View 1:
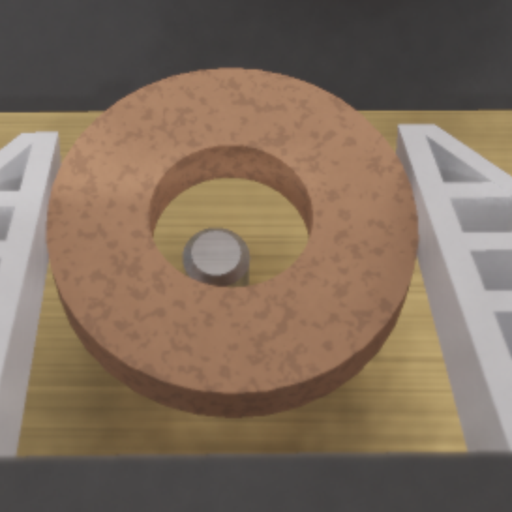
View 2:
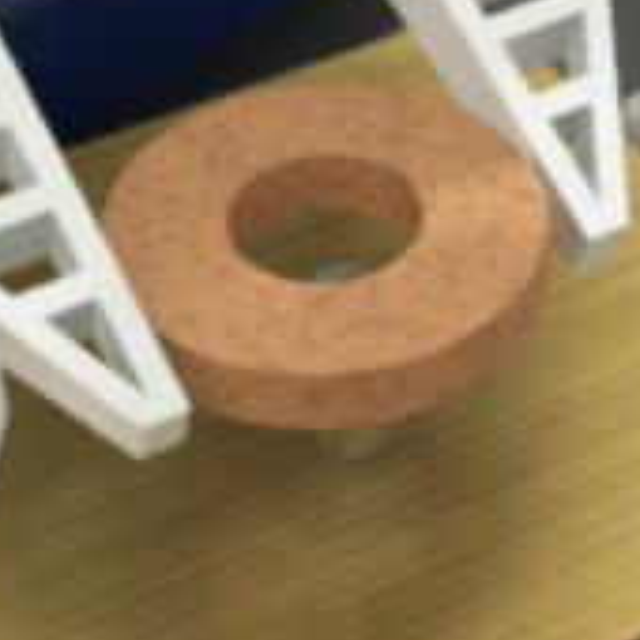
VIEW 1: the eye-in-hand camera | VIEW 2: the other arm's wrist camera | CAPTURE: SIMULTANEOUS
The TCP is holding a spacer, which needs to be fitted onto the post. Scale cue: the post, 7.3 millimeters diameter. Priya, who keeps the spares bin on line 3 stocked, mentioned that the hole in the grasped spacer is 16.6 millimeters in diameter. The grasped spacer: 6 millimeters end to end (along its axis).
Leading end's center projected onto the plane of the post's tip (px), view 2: (329, 289)
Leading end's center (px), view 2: (328, 273)
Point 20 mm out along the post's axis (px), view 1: (214, 147)
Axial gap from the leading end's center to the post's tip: 1.9 mm
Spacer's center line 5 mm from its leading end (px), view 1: (230, 220)
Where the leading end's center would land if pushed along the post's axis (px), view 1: (230, 252)
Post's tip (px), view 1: (216, 252)
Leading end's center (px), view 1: (230, 244)
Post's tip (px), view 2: (345, 283)
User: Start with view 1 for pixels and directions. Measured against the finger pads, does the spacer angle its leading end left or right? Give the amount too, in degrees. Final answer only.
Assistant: 0°
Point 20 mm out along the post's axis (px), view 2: (334, 100)
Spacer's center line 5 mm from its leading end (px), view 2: (325, 229)
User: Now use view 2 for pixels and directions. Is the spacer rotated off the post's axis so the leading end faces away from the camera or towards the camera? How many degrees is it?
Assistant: 0°
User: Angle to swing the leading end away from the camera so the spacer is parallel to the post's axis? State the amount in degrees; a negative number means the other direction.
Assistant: 0
